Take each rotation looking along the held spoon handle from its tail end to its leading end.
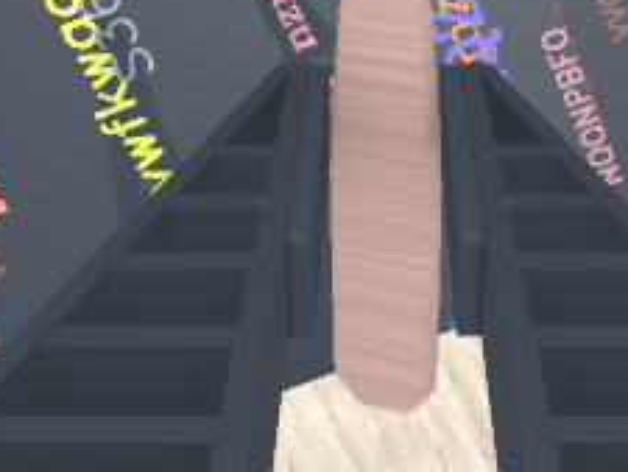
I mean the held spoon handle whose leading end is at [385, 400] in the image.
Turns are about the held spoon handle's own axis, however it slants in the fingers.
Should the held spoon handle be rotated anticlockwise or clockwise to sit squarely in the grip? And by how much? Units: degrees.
19 deg anticlockwise
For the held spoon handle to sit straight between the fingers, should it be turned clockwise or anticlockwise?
anticlockwise
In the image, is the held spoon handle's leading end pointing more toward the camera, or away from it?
away
